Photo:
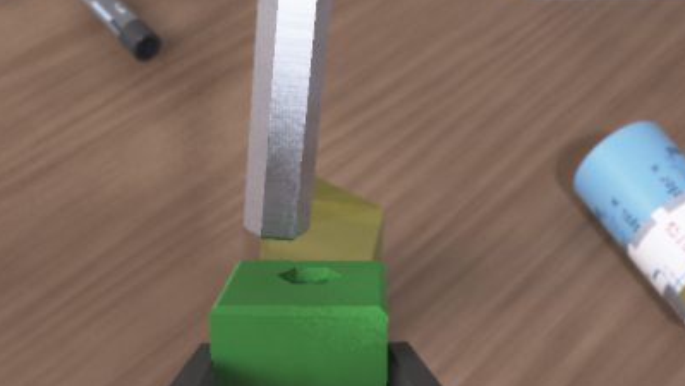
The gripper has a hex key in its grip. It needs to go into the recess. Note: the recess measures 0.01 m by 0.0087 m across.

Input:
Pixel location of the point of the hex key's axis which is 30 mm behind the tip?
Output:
(293, 19)
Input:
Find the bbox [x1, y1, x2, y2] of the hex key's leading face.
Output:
[249, 222, 302, 240]
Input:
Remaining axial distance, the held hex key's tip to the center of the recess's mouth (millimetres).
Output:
6.8 mm
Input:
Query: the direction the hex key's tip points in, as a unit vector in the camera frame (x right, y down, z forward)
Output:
[-0.10, 0.90, 0.42]
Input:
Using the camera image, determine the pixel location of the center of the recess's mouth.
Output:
(309, 275)
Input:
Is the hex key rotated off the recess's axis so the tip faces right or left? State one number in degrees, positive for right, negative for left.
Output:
-6
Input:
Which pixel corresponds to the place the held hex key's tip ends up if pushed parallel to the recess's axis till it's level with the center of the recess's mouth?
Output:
(277, 275)
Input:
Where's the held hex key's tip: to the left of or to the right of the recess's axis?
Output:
left
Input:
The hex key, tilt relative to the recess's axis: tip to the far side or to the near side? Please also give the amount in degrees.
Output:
far side, 6°
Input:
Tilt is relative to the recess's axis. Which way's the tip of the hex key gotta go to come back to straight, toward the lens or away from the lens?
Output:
Toward
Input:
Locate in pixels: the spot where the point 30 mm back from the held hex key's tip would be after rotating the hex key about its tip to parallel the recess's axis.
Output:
(270, 17)
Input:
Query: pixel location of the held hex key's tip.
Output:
(276, 231)
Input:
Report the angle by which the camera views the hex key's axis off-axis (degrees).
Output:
71°
